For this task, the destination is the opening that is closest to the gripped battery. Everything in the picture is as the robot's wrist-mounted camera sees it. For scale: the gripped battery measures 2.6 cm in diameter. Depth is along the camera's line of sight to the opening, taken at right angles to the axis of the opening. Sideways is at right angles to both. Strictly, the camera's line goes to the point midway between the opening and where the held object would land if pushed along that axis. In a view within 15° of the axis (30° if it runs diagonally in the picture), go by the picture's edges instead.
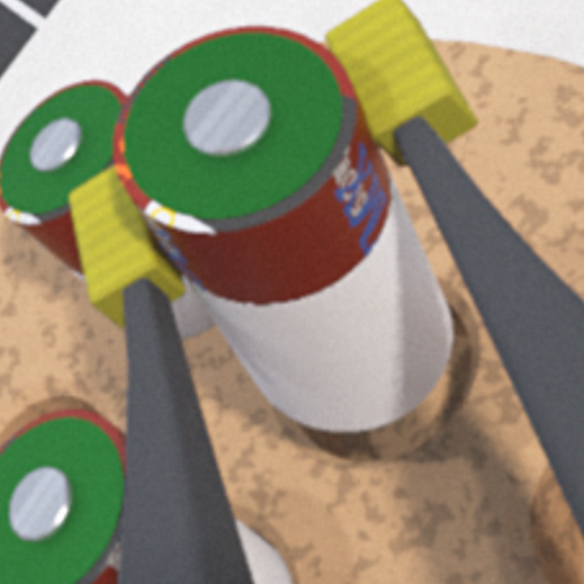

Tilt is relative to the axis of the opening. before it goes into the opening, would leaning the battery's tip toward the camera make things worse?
no
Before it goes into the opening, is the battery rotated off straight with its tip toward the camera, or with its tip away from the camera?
It's rotated with its tip away from the camera.
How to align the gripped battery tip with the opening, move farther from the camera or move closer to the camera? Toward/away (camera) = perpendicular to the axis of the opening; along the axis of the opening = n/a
Farther
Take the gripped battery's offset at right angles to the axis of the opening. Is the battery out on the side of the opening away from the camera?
No
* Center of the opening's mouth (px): [369, 362]
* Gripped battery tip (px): [346, 336]
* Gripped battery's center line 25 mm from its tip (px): [293, 239]
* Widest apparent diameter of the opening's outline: 196 px
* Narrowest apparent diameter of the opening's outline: 162 px
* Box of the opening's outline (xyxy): [282, 276, 464, 454]
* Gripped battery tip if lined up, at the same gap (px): [318, 314]
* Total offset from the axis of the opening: 5.7 mm
